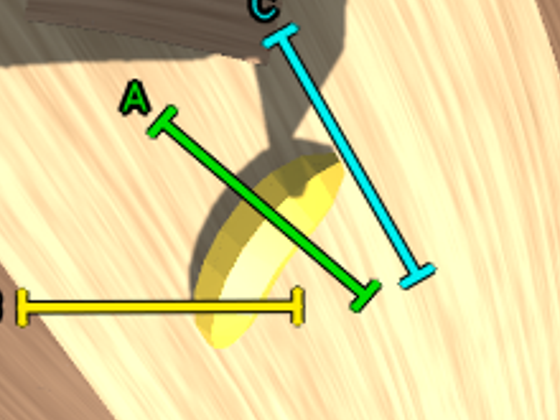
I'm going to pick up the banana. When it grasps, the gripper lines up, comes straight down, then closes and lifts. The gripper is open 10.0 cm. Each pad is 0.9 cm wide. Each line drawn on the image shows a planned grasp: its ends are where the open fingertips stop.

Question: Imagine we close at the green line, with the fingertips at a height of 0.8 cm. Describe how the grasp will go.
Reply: It's held firmly, and lifts cleanly.
